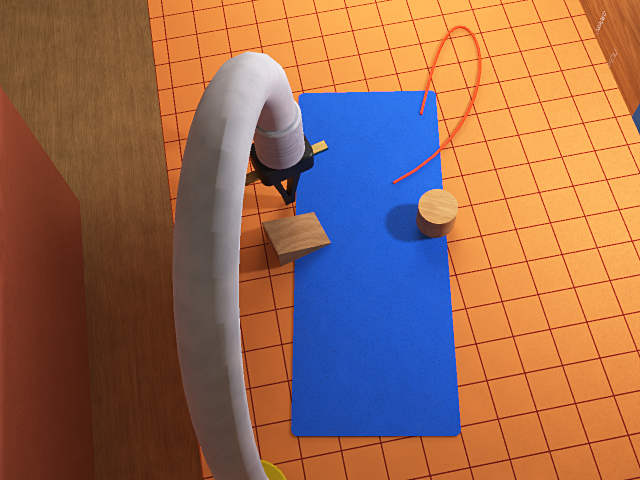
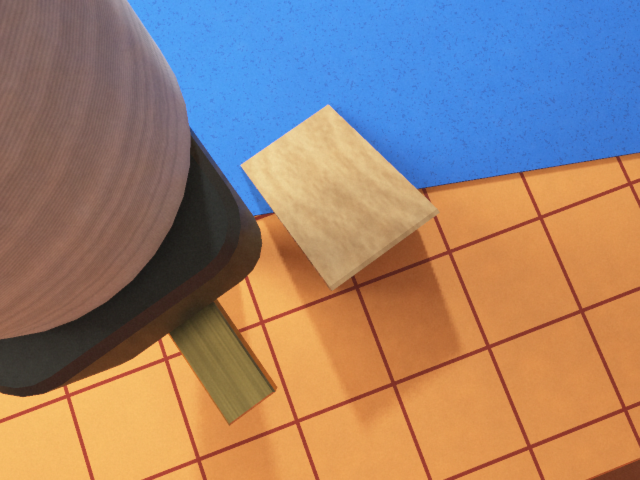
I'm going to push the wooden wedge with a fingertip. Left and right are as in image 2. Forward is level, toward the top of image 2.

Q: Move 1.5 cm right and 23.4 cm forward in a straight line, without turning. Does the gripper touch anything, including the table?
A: Yes.
